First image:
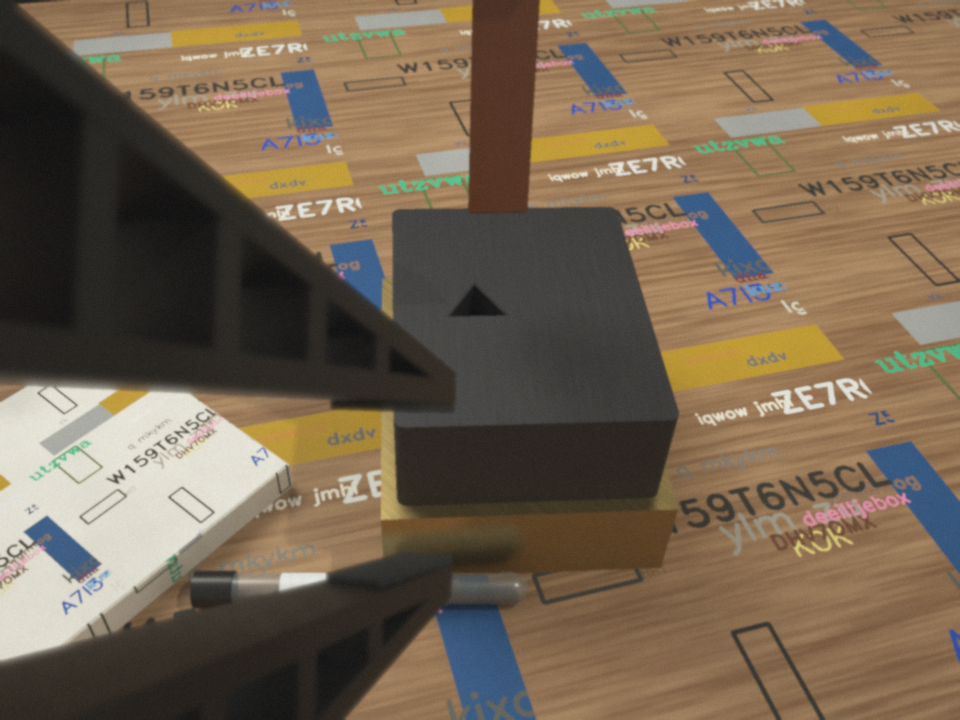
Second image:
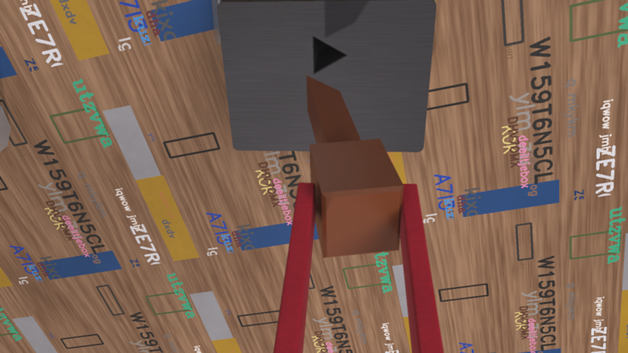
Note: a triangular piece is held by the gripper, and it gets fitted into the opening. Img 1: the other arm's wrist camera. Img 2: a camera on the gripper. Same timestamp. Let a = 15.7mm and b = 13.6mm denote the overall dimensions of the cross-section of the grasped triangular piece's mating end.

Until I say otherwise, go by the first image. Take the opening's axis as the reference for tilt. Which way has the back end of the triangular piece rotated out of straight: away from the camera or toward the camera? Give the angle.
Away from the camera, 11°
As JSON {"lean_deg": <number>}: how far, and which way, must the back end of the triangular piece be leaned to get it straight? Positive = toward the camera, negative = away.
{"lean_deg": 11}
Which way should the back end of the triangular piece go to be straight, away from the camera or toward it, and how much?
Toward the camera, 11 degrees.
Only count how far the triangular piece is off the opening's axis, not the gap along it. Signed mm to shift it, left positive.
4.1 mm
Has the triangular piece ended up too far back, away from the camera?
No
